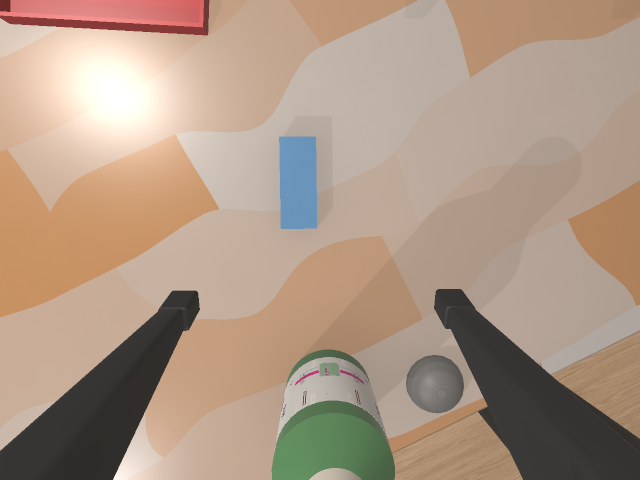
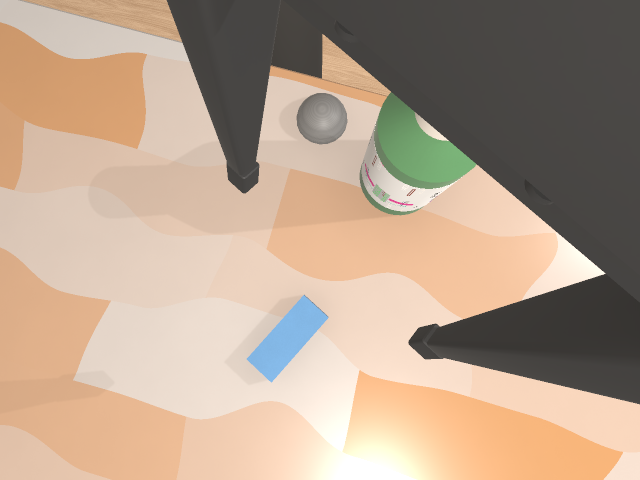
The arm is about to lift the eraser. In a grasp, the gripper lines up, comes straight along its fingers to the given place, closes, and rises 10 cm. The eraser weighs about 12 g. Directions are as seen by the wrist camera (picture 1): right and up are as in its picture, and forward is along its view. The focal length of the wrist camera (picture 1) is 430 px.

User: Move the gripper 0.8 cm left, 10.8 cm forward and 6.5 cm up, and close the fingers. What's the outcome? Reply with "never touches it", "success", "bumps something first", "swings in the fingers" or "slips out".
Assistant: success

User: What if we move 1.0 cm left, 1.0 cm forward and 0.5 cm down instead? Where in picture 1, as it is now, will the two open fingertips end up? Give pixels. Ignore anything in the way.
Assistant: [180, 308] and [401, 307]

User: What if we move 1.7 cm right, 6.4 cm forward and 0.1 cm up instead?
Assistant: [266, 281] and [434, 280]

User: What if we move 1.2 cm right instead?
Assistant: [232, 300] and [467, 299]

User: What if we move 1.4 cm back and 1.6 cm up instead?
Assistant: [187, 258] and [445, 257]

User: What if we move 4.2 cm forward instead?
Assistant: [224, 287] and [410, 286]

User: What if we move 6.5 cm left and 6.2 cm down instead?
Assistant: [22, 468] and [257, 466]

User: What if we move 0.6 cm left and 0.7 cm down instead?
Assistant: [183, 320] and [418, 319]
